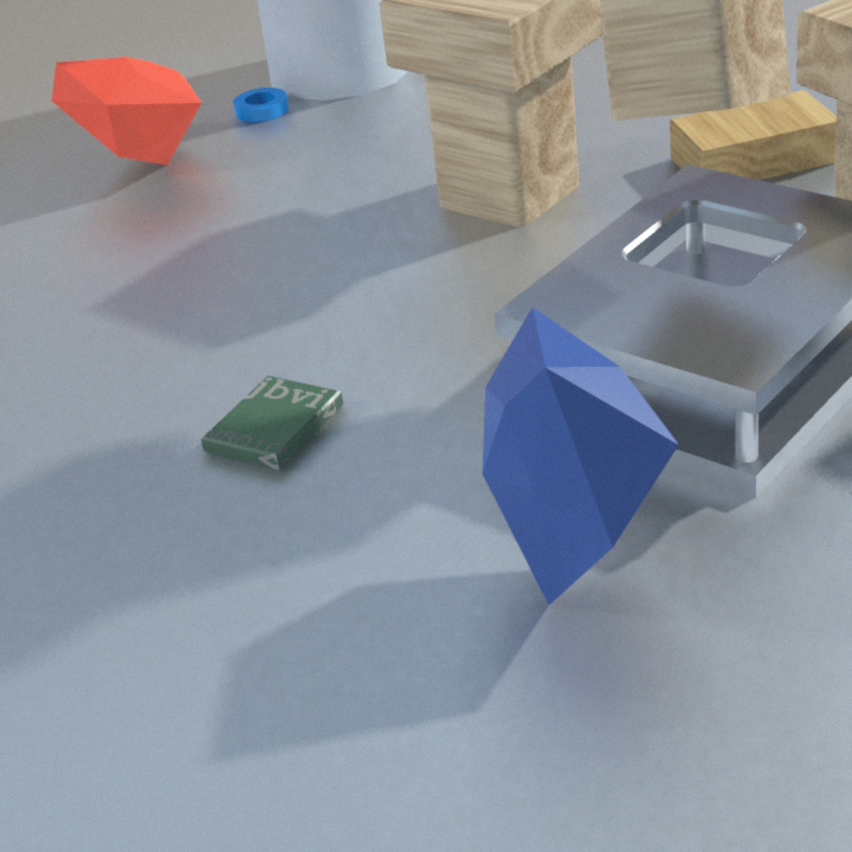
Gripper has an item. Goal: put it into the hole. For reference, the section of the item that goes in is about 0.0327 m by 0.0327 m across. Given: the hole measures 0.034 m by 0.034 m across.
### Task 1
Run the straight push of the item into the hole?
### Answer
No. Tilt the item's upper end 5 degrees to the right and 21 degrees nearer to the camera, pivoting on its leading end. Turn it 2 degrees clockwise, as seen from its upper end. Shift the item 2 mm to the right. Then push it straight in.

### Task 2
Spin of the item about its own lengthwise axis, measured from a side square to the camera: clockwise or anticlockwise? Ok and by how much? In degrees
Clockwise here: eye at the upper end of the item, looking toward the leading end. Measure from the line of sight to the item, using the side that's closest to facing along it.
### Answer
clockwise, 30 degrees

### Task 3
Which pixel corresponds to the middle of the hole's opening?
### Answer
(714, 241)

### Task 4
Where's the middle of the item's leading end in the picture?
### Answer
(701, 107)

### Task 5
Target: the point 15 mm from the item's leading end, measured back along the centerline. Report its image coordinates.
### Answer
(695, 44)

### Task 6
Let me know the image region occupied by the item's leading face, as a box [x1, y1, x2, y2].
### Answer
[606, 94, 795, 121]

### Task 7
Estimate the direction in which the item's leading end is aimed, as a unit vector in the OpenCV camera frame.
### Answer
[0.14, 0.97, 0.21]

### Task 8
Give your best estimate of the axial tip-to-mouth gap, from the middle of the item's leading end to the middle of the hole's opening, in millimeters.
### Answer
36 mm

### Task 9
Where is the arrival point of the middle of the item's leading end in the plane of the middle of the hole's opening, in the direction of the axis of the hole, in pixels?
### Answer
(703, 241)

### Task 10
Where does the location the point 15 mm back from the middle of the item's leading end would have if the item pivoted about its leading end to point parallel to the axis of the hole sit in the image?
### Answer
(700, 48)

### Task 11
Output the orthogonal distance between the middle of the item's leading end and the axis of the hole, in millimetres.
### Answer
2 mm
